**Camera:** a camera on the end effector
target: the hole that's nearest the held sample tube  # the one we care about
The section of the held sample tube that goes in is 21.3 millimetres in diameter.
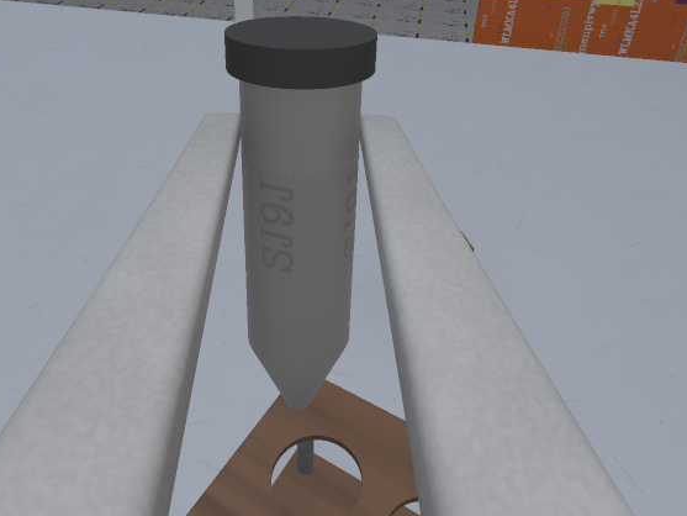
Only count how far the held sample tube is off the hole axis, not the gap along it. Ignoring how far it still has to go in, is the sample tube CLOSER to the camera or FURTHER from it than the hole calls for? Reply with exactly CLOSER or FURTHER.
FURTHER
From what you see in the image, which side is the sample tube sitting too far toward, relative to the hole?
The left
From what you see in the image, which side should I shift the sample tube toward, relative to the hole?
The right
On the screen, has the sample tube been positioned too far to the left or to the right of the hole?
It has been positioned too far to the left.
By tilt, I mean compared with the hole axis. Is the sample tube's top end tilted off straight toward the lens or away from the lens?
Away from the lens, 6.2 degrees.
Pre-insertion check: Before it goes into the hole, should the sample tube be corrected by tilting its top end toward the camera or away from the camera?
Its top end should be tilted 6.2° toward the camera.
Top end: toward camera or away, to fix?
toward
